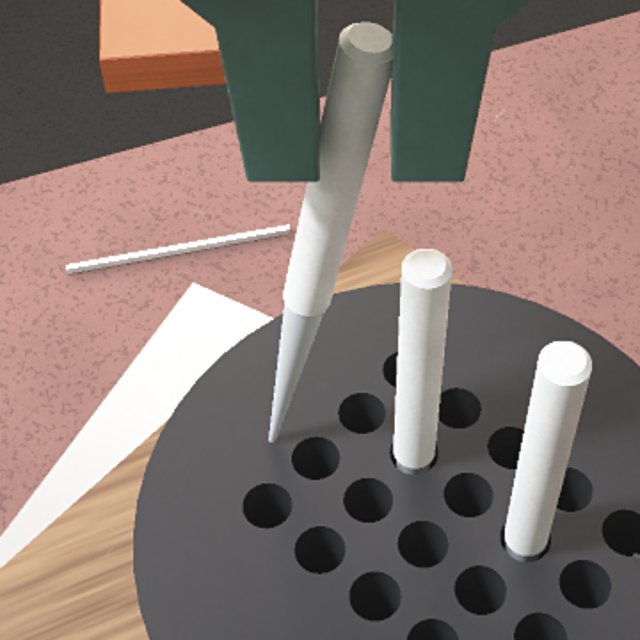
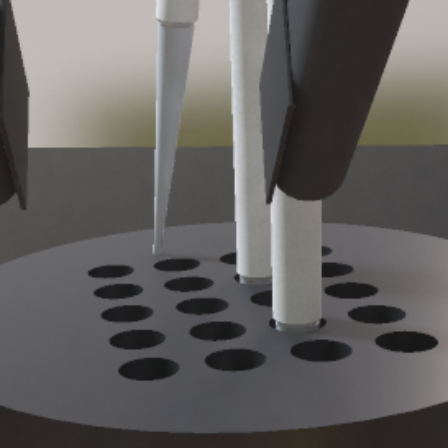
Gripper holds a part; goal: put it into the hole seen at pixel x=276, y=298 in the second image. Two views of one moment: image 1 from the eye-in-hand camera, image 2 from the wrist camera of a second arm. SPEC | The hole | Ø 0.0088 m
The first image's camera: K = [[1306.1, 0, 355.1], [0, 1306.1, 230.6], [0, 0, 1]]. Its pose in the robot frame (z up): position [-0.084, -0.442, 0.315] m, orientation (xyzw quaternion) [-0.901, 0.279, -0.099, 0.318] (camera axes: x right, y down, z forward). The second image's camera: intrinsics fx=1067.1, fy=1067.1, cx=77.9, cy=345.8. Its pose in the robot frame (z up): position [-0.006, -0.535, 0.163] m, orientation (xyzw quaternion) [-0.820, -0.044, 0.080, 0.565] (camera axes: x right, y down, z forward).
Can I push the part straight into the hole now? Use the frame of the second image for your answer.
No. Swing the part's rear end 8° to the left and 6° further from the camera, pivoting on its lower end. Shift the part 21 mm to the right and 30 mm nearer to the camera. Then push it straight in.
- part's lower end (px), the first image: (272, 439)
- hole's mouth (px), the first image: (468, 494)
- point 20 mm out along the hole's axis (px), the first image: (476, 437)
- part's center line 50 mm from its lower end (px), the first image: (312, 275)
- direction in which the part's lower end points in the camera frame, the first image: [-0.17, 0.62, 0.76]
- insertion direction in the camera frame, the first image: [0.00, 0.63, 0.78]
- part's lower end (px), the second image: (157, 253)
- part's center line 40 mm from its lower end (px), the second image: (174, 44)
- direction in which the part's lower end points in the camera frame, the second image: [-0.04, 0.89, 0.46]
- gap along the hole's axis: 0 mm
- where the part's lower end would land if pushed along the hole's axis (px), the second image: (157, 254)
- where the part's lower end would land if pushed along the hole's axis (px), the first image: (272, 440)
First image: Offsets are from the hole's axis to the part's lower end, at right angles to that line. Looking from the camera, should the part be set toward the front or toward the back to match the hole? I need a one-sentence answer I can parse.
It should be set toward the front.
